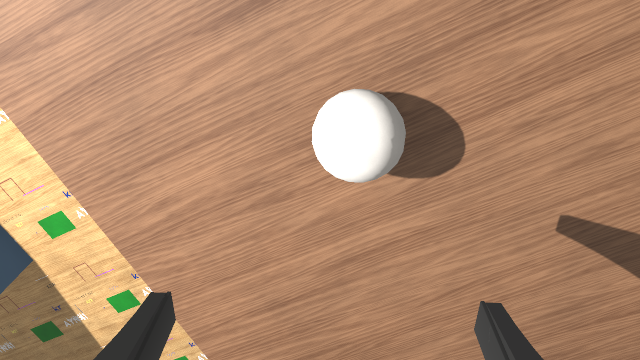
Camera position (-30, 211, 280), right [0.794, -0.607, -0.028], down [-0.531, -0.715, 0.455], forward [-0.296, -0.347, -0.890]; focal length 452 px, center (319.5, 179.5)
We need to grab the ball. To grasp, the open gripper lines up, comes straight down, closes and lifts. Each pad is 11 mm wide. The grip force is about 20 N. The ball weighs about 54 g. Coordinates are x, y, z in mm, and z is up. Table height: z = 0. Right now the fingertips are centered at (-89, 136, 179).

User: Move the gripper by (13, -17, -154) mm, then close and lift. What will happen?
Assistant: It's held firmly, and lifts cleanly.

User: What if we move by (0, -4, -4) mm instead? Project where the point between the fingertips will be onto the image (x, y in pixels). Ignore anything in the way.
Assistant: (332, 309)

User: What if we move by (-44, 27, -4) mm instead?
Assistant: (160, 310)

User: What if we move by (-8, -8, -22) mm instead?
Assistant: (320, 290)

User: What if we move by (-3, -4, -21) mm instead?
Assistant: (324, 276)
